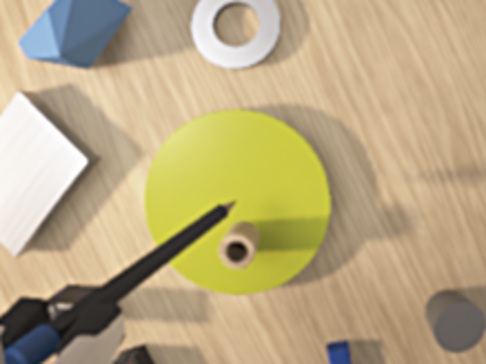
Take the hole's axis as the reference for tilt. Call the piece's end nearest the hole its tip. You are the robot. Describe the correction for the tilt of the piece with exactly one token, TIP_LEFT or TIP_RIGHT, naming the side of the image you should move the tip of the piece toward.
TIP_LEFT
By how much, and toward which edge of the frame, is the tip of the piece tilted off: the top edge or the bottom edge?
7° toward the top edge
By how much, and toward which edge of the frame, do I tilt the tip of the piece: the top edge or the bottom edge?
7° toward the bottom edge
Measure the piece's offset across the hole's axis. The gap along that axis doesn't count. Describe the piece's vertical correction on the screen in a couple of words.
Move it down
